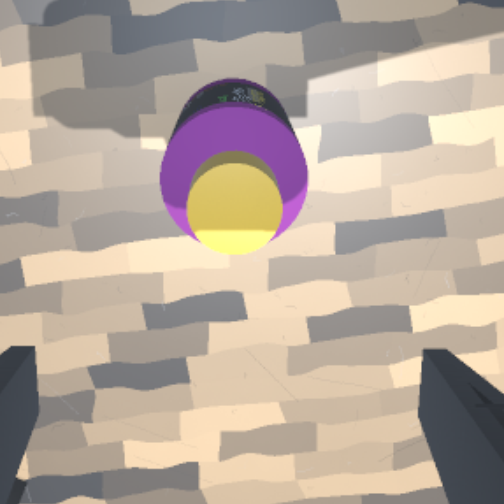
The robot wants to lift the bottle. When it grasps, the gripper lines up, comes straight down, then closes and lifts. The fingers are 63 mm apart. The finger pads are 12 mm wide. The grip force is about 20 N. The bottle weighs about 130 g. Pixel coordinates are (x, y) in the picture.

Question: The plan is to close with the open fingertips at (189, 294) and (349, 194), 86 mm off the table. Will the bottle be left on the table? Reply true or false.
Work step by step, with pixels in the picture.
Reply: Way in: clear.
The fingers overlap it by 2 mm from their tips.
They meet a corner or a slope.
That's too steep for friction to hold.
Answer: true
